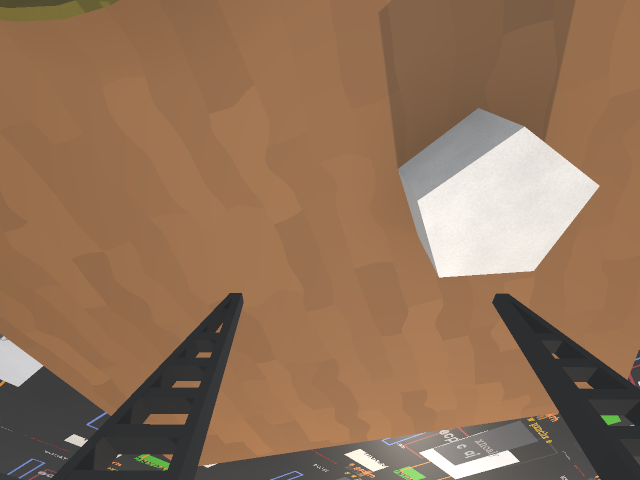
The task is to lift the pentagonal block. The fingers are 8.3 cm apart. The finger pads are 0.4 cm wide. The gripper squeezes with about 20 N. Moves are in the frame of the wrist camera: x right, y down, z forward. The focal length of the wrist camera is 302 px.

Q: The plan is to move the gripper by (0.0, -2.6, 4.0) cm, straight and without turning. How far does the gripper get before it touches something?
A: About 3.7 cm

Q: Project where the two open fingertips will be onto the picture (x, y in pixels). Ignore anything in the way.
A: (265, 225) and (444, 225)
